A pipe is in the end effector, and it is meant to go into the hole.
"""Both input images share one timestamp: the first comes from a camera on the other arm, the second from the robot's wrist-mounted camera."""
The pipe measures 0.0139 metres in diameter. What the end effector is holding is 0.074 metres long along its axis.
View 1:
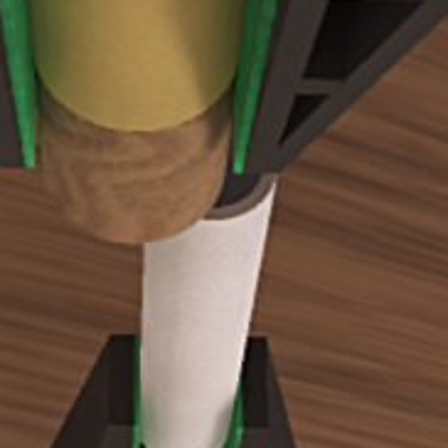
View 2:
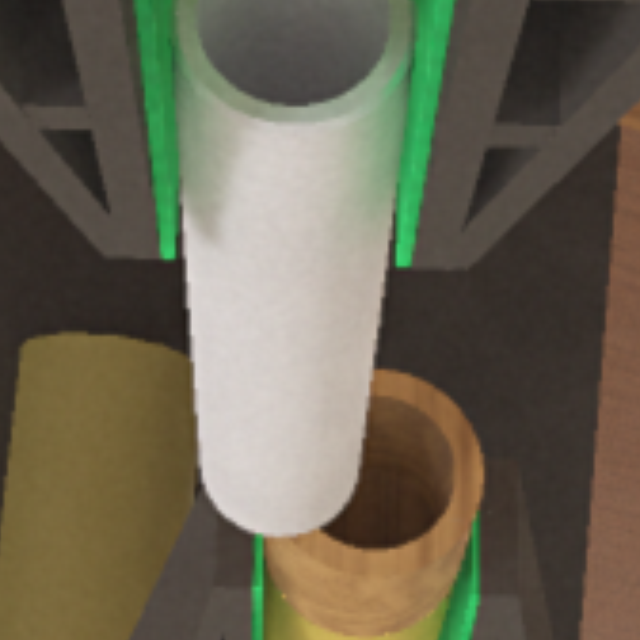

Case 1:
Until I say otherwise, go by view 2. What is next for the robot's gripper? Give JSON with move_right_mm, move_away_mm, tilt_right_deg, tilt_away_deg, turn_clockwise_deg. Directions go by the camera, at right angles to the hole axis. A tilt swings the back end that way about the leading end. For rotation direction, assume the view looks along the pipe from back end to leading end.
{"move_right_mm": 8.4, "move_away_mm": -0.1, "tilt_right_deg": 0, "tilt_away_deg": 0, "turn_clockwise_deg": 0}
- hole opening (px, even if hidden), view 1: (134, 162)
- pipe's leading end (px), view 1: (212, 162)
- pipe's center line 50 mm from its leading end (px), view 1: (190, 359)
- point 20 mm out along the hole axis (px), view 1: (132, 254)
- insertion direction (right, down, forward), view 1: [0.03, -0.37, -0.93]
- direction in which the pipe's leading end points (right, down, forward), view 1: [0.03, -0.37, -0.93]
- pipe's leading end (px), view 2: (279, 460)
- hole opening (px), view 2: (374, 472)
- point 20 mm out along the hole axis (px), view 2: (387, 389)
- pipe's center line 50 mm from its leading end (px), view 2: (287, 208)
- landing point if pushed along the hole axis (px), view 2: (279, 462)
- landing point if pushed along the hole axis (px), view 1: (212, 159)
